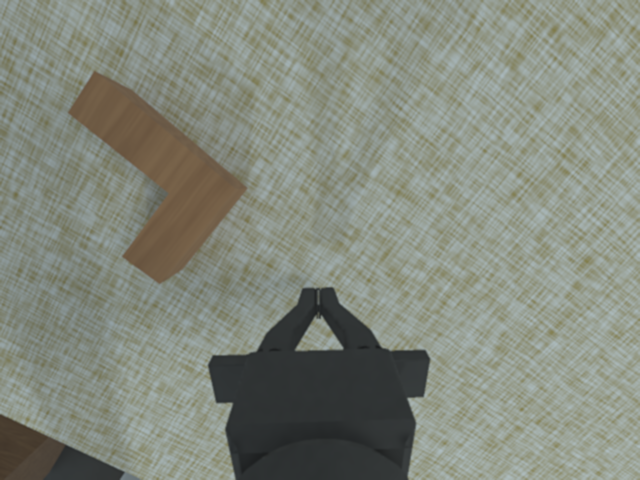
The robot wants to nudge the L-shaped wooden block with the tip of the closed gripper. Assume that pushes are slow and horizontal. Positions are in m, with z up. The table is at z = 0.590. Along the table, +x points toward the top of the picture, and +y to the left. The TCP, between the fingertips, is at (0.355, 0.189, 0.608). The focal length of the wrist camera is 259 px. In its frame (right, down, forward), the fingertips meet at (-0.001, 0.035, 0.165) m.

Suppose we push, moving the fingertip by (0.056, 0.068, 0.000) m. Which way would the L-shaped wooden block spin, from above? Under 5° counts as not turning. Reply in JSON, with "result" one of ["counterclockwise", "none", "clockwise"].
{"result": "none"}

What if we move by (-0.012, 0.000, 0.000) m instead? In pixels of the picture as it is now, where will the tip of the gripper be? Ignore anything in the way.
(318, 311)

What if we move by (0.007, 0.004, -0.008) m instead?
(312, 280)

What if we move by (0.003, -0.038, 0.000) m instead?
(378, 290)

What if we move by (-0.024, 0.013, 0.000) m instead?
(298, 328)

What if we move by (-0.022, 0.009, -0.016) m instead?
(305, 314)

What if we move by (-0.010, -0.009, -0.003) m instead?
(331, 306)
